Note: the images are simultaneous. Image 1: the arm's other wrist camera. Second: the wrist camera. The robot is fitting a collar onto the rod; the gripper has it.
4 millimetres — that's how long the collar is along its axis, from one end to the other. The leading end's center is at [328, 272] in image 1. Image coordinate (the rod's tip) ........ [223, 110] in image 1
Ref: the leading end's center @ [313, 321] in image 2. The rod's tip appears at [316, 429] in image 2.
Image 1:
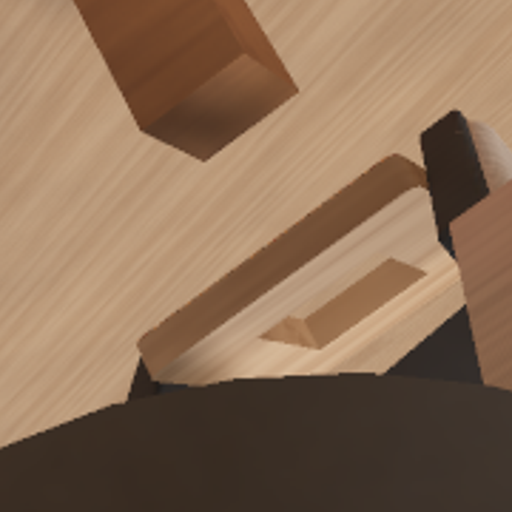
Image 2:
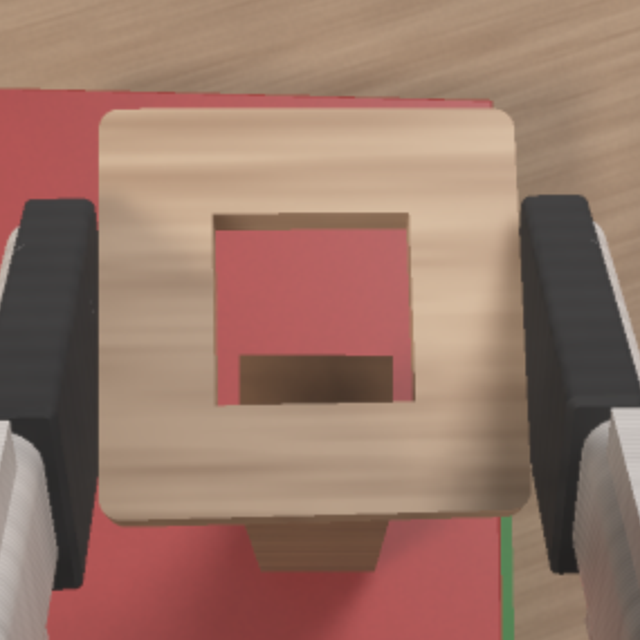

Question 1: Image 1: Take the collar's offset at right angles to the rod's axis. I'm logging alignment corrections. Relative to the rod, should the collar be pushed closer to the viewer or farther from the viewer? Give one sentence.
It should be pushed closer to the viewer.
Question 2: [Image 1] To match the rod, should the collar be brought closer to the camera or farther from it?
Closer
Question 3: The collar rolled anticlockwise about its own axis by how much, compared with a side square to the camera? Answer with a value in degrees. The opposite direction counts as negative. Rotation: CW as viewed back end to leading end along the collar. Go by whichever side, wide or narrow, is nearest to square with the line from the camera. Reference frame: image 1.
17
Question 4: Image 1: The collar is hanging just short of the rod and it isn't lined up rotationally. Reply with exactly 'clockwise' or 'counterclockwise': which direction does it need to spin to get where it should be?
clockwise
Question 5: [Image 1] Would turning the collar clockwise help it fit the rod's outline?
Yes.
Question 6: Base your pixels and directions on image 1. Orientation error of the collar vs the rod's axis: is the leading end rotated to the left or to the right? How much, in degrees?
0°
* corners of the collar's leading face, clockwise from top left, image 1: [129, 344], [394, 148], [495, 212], [278, 366]
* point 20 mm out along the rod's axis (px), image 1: [302, 252]
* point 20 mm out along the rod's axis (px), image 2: [315, 381]
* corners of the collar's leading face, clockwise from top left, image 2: [105, 129], [507, 128], [525, 517], [106, 528]
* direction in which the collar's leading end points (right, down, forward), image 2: [-0.09, 0.18, 0.98]
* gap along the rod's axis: 2.18 cm
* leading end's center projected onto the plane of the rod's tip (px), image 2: [315, 381]
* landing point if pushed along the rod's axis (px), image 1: [242, 121]
